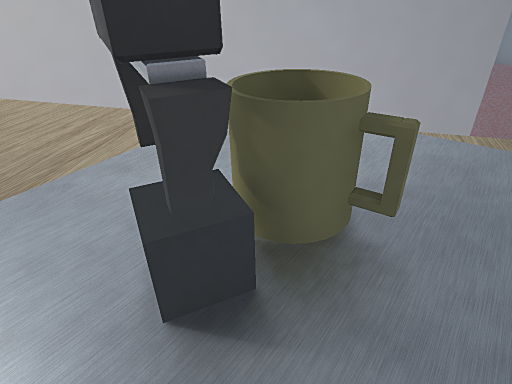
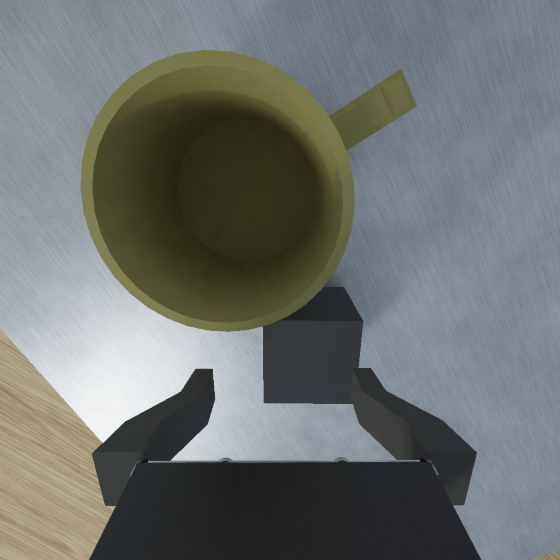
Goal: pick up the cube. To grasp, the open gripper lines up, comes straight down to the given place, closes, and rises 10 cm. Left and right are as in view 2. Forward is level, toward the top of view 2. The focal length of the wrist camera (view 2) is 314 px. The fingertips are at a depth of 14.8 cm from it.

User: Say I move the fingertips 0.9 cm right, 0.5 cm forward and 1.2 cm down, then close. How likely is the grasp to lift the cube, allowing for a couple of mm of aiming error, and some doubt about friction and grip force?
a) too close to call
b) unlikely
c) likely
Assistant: a

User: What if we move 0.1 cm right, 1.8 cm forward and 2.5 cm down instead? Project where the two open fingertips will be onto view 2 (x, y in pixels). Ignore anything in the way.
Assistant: [222, 325] and [345, 324]

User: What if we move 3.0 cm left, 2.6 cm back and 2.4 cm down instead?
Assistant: [172, 396] and [286, 396]
